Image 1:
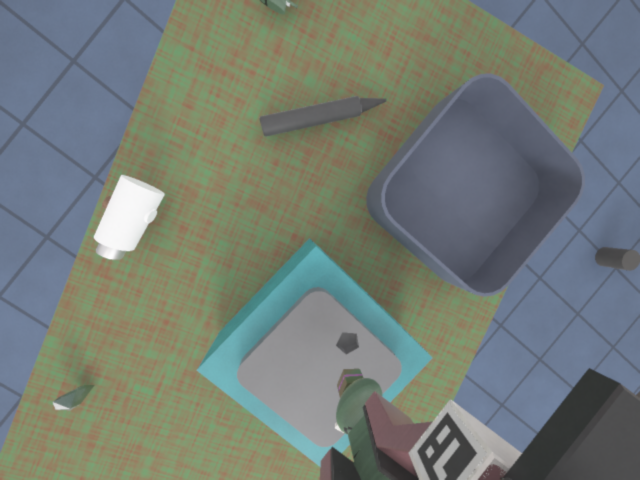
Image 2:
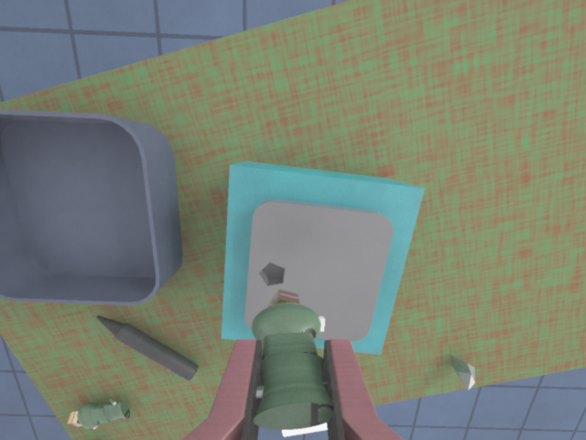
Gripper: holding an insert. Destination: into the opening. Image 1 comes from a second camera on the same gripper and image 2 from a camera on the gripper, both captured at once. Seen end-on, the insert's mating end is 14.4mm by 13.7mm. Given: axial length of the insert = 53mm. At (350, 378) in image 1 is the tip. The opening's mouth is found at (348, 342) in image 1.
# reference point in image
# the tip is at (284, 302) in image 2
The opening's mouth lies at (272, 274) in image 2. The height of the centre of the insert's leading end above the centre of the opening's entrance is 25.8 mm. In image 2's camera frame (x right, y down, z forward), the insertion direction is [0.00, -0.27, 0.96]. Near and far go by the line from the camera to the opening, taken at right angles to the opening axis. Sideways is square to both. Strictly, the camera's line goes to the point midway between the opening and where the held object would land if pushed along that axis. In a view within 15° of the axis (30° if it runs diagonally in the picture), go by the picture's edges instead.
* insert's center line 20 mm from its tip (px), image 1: (360, 411)

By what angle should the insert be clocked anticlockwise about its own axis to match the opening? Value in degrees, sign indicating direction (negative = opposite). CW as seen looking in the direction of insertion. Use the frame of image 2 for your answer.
-7

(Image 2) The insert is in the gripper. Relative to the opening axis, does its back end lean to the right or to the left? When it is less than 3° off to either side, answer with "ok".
right
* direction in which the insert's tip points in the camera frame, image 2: [-0.09, -0.19, 0.98]
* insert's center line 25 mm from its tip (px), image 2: (288, 338)

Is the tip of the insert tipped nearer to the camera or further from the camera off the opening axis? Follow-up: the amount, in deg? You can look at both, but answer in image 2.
further, 5°

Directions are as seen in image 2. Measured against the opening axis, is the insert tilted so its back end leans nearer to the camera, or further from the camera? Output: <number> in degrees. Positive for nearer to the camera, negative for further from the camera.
5
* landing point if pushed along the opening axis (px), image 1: (340, 352)
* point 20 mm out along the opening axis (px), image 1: (356, 360)
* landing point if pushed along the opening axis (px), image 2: (285, 274)

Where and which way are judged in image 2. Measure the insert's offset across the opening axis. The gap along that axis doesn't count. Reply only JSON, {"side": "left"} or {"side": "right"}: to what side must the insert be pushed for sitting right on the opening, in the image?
{"side": "left"}

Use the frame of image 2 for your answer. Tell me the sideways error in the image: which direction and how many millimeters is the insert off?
Right, 7.2 mm

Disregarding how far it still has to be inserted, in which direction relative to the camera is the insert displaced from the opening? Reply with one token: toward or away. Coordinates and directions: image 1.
away

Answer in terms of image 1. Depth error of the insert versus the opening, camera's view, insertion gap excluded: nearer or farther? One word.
farther
